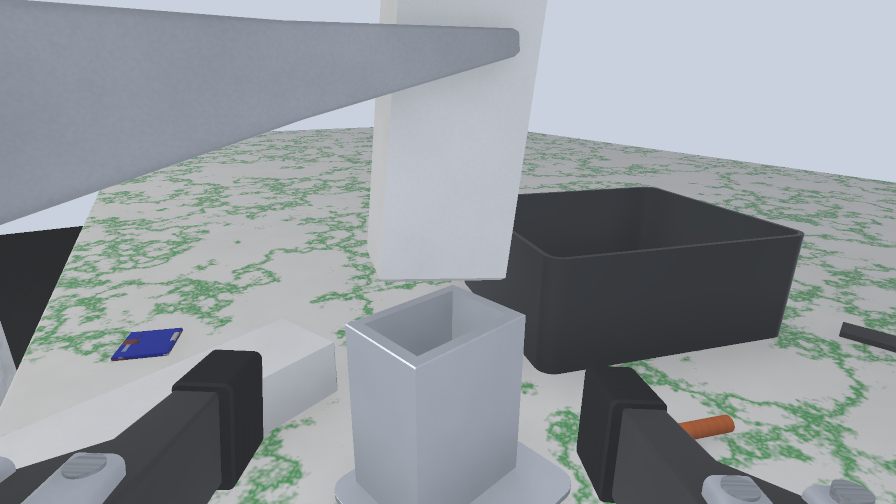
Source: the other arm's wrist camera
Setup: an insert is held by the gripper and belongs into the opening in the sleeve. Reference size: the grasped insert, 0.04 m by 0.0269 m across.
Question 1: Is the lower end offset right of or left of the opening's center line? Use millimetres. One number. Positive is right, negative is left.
-1.3

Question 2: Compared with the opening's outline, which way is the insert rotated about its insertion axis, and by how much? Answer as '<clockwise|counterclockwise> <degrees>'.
clockwise 26.6

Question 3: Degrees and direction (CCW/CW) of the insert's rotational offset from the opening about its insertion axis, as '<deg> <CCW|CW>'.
26.6 CW

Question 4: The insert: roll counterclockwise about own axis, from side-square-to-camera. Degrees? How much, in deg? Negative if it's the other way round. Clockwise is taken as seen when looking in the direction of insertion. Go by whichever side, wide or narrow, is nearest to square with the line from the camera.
17.1

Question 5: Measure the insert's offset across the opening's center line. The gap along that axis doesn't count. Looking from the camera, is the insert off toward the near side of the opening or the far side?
Far side

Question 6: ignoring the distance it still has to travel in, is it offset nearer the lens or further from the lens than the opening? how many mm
further from the lens, 2.5 mm

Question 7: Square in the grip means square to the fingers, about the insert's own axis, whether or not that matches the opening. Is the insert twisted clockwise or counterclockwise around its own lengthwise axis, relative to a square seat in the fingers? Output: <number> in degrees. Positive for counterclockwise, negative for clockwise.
-11.8

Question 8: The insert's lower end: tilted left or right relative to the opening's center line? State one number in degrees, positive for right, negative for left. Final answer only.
-5.6
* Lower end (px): (433, 266)
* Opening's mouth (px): (437, 319)
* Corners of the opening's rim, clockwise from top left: (363, 324), (452, 290), (507, 314), (417, 356)
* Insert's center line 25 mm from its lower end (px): (440, 192)
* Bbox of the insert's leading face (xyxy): [370, 254, 500, 281]
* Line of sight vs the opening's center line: 63.0°
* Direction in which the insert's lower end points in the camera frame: [-0.10, 0.94, 0.31]
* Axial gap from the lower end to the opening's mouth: 18.0 mm
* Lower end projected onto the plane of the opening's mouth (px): (433, 315)
